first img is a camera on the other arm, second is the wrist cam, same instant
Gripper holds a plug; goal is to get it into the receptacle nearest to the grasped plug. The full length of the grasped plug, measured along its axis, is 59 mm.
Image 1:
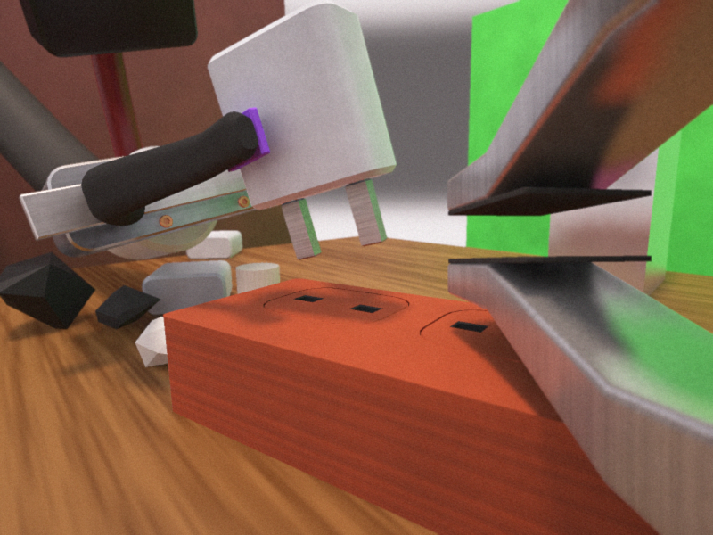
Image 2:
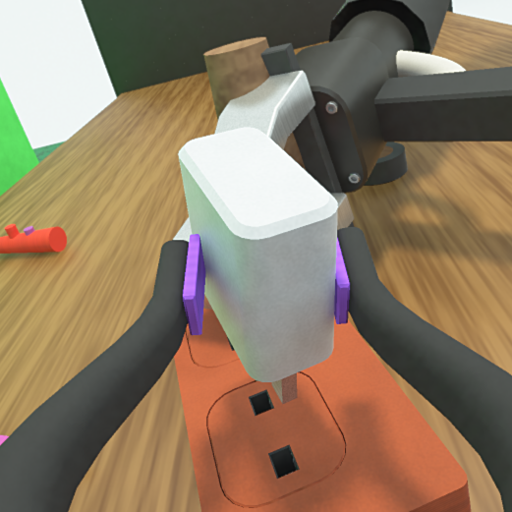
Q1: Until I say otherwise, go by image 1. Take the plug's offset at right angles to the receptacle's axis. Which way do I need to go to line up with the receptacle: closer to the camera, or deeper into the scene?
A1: Deeper into the scene.

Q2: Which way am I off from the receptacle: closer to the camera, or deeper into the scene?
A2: Closer to the camera.

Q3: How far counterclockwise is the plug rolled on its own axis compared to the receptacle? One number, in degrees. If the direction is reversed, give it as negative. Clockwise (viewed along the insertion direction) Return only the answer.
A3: 8

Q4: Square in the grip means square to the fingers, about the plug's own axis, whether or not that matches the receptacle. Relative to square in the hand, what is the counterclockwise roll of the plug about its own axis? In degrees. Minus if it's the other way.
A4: 22

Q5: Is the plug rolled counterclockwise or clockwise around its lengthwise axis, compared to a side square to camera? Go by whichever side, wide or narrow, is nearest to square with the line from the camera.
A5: Clockwise

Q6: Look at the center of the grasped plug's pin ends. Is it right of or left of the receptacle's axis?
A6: Right

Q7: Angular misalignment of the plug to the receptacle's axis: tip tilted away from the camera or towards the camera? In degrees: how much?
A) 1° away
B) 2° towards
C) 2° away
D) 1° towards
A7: B
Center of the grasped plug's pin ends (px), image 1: (341, 250)
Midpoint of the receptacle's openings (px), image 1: (336, 303)
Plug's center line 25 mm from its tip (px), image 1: (316, 163)
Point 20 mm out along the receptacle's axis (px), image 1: (334, 238)
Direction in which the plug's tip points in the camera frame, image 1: [0.27, 0.95, 0.16]
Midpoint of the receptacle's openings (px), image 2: (271, 429)
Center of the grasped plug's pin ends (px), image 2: (266, 361)
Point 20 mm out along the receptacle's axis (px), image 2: (252, 373)
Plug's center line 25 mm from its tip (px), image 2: (260, 292)
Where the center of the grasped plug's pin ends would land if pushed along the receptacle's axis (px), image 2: (280, 408)
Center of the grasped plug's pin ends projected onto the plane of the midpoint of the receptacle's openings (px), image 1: (342, 309)

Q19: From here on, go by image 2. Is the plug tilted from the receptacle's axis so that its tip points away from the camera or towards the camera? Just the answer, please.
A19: Away

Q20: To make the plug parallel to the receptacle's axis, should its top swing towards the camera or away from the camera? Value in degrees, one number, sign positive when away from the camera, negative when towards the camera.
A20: 12
